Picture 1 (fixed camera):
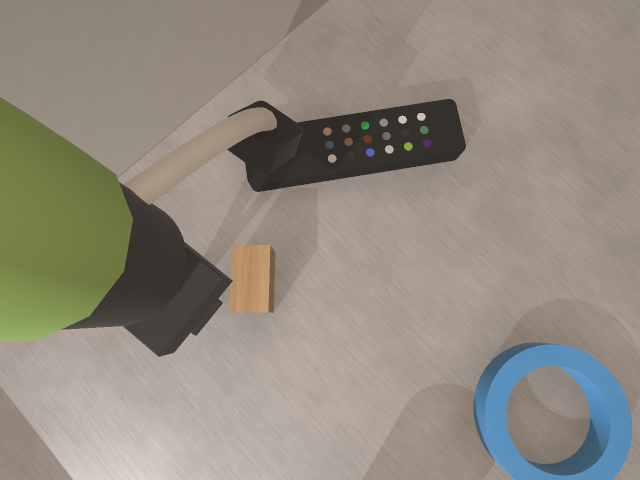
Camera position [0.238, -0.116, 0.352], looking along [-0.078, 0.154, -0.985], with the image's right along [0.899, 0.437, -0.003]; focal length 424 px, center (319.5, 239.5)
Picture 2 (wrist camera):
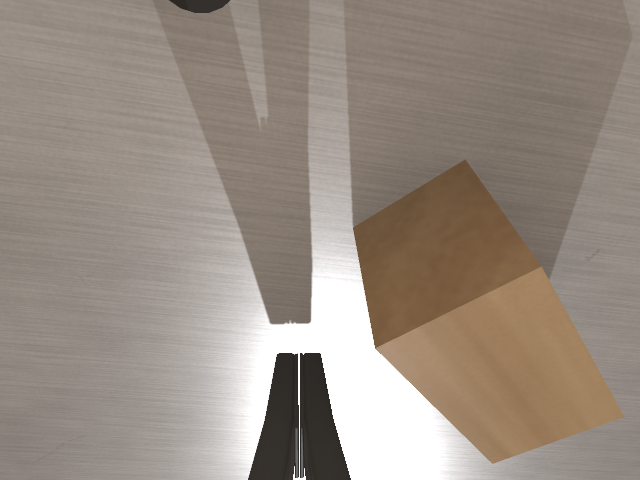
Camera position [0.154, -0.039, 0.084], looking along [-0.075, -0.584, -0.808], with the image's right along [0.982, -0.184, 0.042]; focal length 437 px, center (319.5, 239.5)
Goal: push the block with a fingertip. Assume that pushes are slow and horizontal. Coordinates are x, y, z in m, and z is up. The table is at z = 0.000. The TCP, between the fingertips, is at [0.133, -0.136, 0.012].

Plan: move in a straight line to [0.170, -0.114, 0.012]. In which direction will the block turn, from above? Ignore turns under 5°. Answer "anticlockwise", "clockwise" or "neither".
clockwise

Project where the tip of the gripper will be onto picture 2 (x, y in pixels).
[432, 300]

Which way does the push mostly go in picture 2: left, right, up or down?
right

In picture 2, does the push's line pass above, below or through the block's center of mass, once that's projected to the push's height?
Above it
